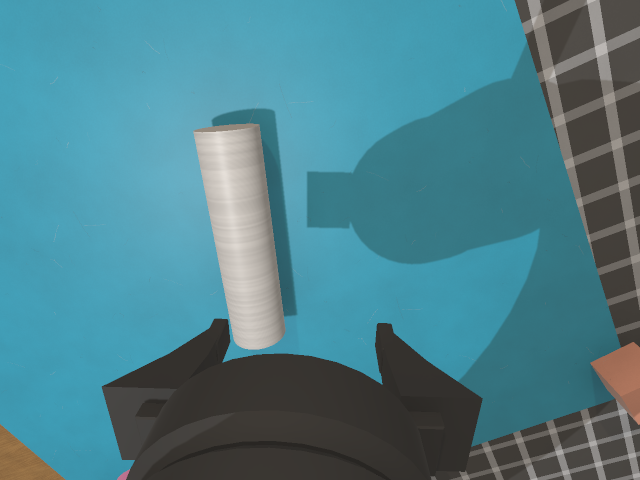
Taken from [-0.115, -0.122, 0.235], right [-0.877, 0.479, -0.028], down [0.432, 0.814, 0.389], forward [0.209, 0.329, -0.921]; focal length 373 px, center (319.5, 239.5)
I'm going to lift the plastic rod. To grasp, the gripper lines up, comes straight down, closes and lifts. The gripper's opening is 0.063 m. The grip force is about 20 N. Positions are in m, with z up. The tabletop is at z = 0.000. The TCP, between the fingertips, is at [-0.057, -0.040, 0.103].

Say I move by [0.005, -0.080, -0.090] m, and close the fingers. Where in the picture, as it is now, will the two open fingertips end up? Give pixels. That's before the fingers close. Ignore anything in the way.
[184, 140] and [291, 142]

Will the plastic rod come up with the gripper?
Yes
